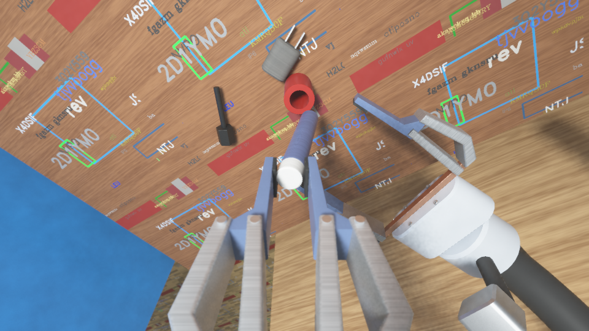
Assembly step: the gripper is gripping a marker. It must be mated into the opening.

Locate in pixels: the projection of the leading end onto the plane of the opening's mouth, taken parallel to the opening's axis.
x=312, y=107
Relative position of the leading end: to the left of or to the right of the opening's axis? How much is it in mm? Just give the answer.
right, 13 mm
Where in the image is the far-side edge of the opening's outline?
x=300, y=109
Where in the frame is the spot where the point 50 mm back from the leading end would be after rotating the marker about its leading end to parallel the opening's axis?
x=316, y=130
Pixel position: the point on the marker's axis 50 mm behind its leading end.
x=306, y=127
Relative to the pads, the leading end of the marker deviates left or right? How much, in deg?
right, 11 degrees
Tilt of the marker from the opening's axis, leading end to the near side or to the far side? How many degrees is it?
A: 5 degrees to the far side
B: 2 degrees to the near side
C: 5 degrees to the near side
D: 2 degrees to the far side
A
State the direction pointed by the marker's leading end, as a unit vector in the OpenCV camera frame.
[0.19, -0.52, 0.83]
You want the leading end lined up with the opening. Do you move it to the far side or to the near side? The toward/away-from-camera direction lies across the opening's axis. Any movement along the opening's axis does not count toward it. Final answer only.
near side
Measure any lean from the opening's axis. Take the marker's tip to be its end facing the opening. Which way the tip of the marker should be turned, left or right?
It should be turned to the left.
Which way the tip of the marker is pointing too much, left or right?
It points too much to the right.
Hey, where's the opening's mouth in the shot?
x=299, y=99
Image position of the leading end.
x=312, y=109
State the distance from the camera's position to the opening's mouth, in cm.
28.3 cm
